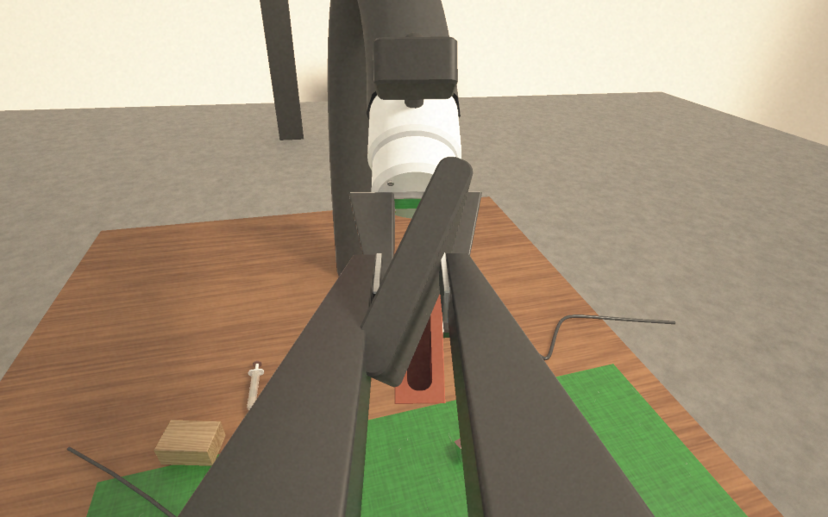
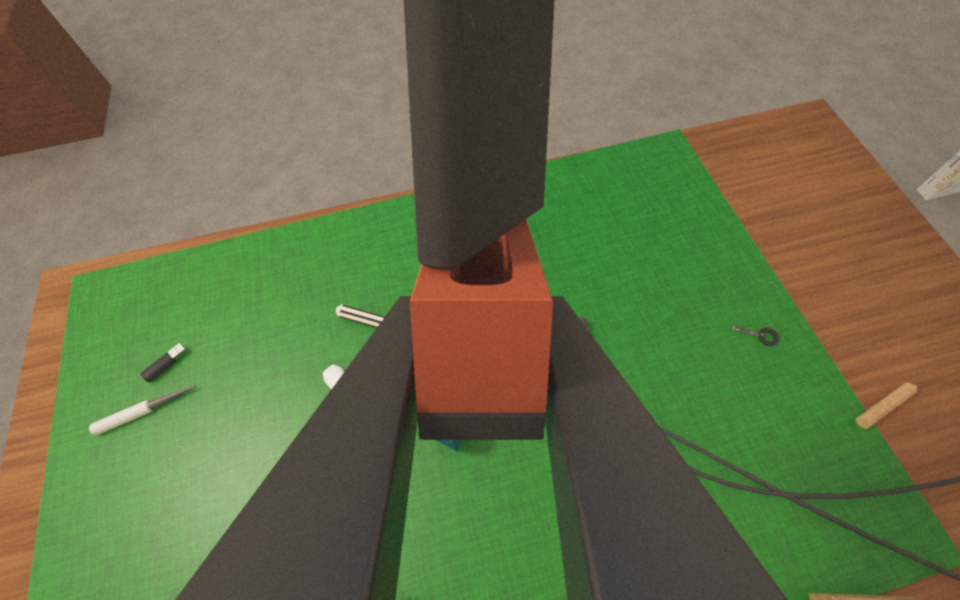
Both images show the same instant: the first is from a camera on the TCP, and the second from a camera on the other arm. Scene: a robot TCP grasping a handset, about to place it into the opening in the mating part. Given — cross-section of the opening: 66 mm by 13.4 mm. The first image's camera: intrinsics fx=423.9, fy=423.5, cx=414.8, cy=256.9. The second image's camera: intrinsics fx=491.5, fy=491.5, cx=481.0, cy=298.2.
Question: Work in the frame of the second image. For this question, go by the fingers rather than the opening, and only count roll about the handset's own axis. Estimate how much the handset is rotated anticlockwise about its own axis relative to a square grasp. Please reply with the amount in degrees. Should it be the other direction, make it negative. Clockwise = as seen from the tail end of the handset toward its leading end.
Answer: -24
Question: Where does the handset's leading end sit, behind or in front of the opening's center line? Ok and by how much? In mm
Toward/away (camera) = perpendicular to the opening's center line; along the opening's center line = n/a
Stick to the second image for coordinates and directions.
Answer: 1.8 mm behind
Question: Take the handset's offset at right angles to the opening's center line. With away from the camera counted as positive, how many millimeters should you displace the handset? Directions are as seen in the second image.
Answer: -1.8 mm
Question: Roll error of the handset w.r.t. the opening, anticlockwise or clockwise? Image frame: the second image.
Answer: Clockwise
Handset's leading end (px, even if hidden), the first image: [413, 330]
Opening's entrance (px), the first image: [418, 327]
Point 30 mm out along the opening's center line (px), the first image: [419, 318]
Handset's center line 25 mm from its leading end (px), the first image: [413, 323]
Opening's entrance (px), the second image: [481, 236]
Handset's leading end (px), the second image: [491, 230]
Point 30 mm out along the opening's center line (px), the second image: [481, 111]
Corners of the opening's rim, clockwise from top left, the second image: [460, 206], [502, 206], [515, 285], [447, 285]
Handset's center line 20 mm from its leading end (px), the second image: [492, 150]
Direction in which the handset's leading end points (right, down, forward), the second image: [0.00, 0.91, 0.41]
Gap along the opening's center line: 1.0 mm
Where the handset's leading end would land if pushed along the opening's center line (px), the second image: [491, 234]
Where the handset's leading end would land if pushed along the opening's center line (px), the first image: [413, 331]
